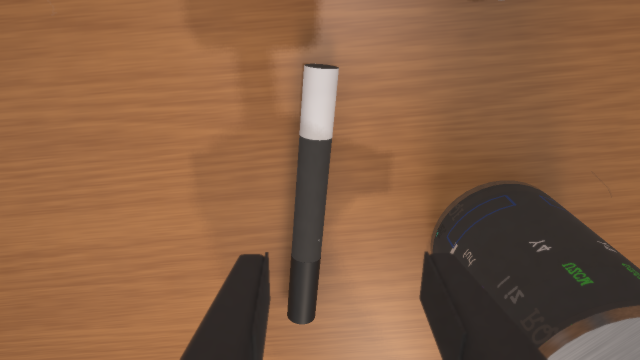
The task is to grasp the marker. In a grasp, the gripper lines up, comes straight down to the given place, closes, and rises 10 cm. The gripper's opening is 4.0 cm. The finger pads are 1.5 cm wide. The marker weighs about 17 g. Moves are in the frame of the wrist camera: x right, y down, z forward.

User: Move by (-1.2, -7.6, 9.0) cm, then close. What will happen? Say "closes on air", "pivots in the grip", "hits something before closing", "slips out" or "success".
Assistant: success

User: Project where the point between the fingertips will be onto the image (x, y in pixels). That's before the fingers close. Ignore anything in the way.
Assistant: (307, 70)

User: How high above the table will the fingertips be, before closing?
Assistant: 0.7 cm

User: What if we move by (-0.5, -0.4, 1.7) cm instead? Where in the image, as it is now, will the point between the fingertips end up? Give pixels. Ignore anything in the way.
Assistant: (326, 251)

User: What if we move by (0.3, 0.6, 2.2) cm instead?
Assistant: (351, 278)
